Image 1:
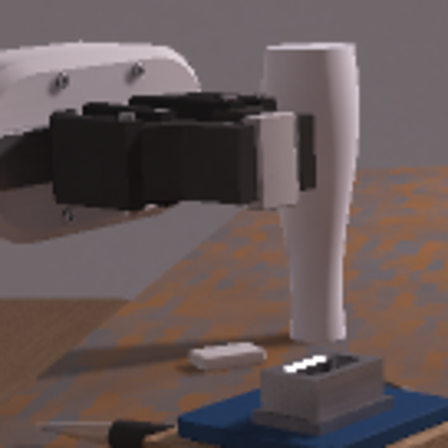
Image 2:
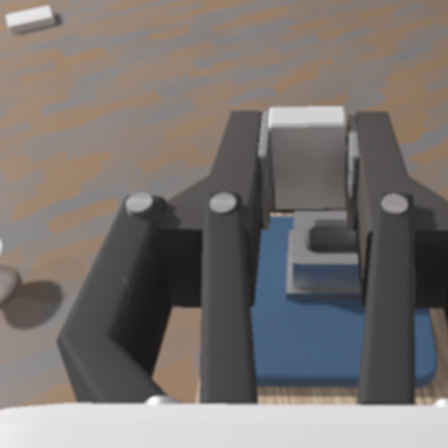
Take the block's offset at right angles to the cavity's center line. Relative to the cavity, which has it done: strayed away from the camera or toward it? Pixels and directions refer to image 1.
away
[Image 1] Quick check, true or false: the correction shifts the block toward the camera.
True
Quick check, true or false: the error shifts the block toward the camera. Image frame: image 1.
False
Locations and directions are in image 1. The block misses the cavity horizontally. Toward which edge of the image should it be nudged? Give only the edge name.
right
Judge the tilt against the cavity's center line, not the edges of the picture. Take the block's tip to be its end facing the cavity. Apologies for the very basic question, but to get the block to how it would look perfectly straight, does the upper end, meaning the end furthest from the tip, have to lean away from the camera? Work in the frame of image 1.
No
